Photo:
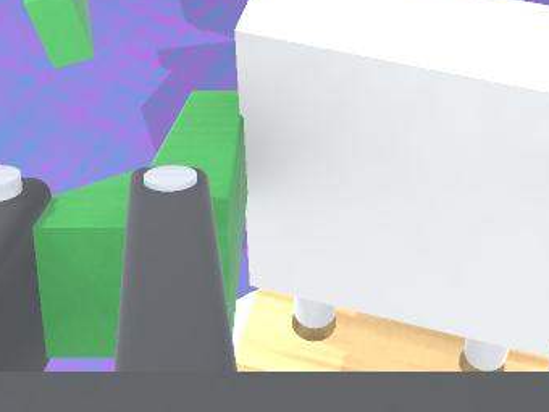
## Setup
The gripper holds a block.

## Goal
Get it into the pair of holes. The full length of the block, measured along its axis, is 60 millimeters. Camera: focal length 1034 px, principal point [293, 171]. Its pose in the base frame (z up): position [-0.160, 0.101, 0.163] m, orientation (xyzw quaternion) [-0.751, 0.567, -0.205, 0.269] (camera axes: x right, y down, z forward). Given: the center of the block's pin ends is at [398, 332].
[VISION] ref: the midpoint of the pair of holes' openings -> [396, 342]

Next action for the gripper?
It's lined up and straight, so slide it straight in.
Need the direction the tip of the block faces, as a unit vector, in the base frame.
[0.01, 0.00, -1.00]
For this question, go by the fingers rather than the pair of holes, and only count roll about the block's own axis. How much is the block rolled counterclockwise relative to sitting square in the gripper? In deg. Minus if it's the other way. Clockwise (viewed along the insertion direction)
-16
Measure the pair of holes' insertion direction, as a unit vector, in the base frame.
[0.00, 0.00, -1.00]
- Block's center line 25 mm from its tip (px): [414, 230]
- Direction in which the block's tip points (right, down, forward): [0.00, 0.63, 0.77]
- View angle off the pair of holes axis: 31 deg
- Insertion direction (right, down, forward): [0.00, 0.64, 0.77]
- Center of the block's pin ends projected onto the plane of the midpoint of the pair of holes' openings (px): [397, 341]
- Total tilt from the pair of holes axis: 0 deg
